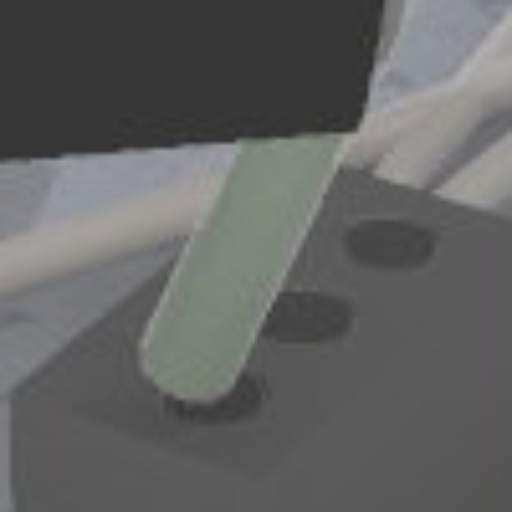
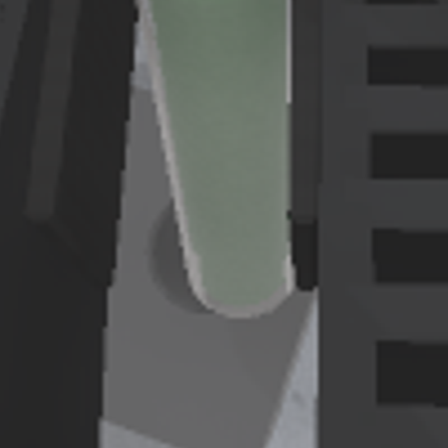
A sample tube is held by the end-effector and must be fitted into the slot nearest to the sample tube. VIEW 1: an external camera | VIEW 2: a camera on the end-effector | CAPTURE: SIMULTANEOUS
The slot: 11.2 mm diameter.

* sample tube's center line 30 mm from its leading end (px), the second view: (227, 93)
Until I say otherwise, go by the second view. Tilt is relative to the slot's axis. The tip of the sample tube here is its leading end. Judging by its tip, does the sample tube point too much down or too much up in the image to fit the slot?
down
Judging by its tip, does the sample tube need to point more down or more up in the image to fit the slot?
up
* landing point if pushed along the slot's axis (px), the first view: (183, 409)
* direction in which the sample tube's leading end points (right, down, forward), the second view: [-0.01, 0.63, 0.78]
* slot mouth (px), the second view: (207, 250)
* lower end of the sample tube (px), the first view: (183, 371)
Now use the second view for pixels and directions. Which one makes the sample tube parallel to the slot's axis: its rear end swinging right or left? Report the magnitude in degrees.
left, 1°
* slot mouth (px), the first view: (212, 391)
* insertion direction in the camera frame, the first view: [0.01, 0.93, 0.37]
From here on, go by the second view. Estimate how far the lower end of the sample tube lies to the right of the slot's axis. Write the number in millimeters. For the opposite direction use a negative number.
4
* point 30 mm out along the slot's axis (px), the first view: (211, 144)
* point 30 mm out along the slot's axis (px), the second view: (166, 219)
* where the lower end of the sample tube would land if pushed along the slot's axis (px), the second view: (246, 271)
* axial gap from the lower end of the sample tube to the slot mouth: 5 mm
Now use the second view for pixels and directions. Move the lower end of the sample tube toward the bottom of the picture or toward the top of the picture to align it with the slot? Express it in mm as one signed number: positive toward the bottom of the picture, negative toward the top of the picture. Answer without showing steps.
-2
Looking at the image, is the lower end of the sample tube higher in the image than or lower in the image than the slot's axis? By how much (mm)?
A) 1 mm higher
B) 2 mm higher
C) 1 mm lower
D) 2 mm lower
D
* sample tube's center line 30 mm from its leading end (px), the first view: (286, 154)
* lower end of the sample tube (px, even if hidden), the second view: (243, 269)
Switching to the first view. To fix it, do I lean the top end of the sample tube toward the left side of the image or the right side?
Left side
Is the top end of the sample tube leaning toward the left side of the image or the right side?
Right side
